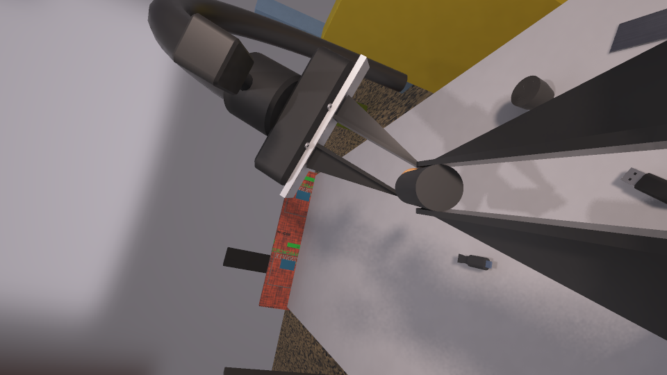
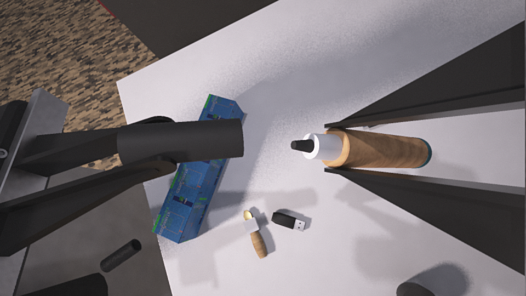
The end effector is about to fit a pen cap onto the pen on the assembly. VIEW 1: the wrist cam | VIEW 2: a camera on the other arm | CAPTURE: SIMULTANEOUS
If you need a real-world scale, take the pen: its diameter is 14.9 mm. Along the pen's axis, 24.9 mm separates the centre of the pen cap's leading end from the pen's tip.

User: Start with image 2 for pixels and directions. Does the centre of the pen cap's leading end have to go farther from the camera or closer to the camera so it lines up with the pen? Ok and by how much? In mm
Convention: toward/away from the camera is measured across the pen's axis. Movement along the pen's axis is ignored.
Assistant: Closer, 8.2 mm

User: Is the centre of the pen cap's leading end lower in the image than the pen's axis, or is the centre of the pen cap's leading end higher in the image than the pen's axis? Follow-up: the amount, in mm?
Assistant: Higher, 1.8 mm

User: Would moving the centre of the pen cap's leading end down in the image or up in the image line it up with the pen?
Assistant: Down

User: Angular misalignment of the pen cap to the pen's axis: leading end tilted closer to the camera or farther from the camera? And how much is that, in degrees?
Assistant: Closer, 18.6°

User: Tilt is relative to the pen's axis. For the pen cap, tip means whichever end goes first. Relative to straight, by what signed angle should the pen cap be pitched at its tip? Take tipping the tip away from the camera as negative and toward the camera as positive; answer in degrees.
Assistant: -18.6°

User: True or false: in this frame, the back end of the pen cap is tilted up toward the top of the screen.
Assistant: False

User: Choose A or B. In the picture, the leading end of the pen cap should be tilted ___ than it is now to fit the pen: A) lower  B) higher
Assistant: A

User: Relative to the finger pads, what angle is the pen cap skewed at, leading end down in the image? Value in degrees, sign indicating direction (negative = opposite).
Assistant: 0.0
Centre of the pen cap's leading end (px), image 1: [411, 187]
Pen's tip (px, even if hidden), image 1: [408, 180]
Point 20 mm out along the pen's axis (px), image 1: [402, 177]
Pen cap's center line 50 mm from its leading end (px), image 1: [439, 187]
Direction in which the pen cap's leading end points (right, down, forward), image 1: [0.05, 0.00, 1.00]
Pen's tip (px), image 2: [293, 145]
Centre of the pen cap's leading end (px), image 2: [241, 137]
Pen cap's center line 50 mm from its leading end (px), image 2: [126, 146]
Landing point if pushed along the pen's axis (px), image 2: [284, 140]
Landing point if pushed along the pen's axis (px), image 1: [417, 189]

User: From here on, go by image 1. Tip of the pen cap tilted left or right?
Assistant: Left

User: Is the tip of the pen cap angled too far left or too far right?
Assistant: Too far left
